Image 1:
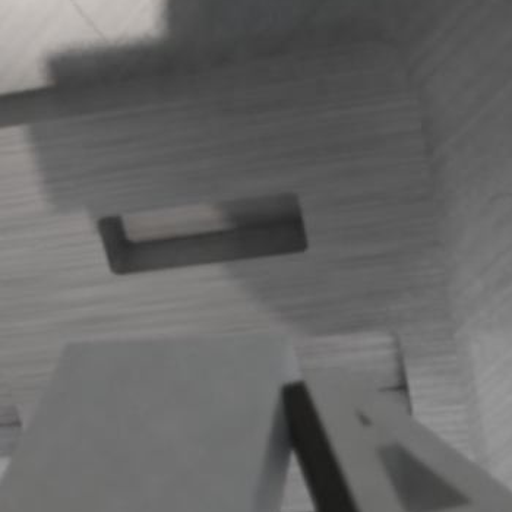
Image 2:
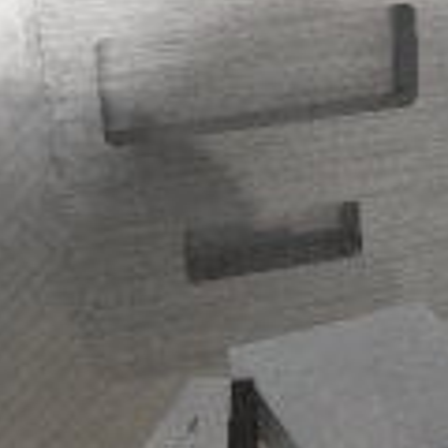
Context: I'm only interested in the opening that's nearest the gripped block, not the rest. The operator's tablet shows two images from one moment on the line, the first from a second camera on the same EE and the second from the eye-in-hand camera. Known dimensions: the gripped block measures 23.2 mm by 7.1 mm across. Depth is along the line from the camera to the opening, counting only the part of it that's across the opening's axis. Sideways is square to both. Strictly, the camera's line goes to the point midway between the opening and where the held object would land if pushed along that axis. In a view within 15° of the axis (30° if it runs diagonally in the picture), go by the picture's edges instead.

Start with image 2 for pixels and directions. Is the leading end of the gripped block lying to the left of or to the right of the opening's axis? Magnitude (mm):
left, 1.2 mm
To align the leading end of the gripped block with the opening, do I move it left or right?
right
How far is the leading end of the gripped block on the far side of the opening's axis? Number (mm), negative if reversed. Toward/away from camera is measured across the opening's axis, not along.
0.6
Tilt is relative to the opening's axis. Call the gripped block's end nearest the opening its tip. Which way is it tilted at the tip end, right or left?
left
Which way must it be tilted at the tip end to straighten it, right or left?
right
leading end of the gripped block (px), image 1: [182, 367]
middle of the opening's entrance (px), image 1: [201, 234]
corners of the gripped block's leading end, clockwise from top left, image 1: [65, 342], [291, 332], [304, 392], [82, 398]
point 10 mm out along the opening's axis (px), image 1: [193, 280]
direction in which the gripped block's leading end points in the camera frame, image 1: [0.26, -0.44, 0.86]
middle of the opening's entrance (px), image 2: [274, 242]
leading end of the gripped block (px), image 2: [329, 350]
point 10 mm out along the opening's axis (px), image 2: [294, 274]
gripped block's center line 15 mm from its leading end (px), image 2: [388, 418]
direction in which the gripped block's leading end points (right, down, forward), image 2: [-0.42, -0.28, 0.86]
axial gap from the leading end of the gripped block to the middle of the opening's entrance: 27.4 mm
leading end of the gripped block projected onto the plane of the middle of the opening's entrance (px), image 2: [268, 250]
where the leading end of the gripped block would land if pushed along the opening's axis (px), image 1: [206, 226]
